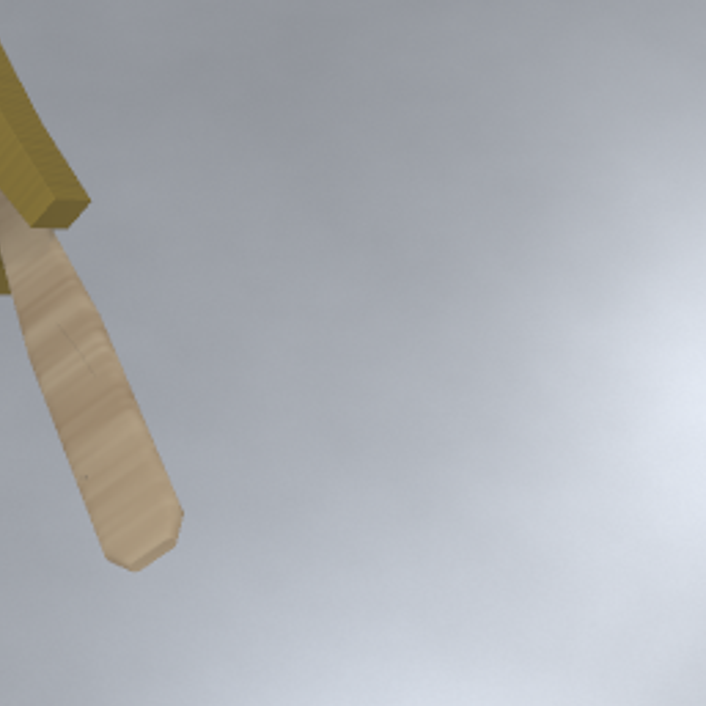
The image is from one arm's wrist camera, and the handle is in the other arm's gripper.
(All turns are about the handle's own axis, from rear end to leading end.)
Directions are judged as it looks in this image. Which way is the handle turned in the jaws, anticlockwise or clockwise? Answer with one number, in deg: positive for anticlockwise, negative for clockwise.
-16

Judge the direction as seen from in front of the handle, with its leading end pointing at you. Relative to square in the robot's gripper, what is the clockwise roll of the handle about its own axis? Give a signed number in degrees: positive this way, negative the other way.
16
